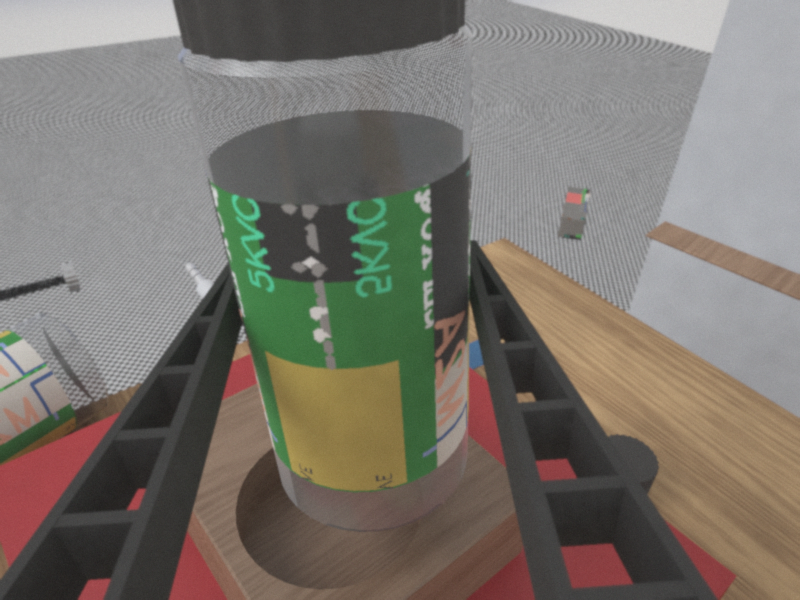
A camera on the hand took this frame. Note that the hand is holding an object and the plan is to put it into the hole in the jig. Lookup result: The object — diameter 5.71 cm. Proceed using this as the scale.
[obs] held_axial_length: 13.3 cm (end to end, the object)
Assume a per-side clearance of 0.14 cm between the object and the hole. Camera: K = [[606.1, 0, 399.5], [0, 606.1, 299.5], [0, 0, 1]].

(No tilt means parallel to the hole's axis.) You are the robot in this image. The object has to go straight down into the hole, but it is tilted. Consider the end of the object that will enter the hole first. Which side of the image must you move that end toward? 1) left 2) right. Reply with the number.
1
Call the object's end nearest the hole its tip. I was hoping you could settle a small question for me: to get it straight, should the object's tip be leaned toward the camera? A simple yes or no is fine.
No
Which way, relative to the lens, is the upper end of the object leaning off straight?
Away from the lens
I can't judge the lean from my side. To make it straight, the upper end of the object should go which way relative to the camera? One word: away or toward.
toward
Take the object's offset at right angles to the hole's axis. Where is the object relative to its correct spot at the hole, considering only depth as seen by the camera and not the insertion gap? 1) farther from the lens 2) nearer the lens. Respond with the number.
1
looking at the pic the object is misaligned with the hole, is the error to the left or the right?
to the right
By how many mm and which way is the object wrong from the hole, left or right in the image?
13.9 mm right
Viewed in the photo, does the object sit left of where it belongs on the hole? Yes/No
No
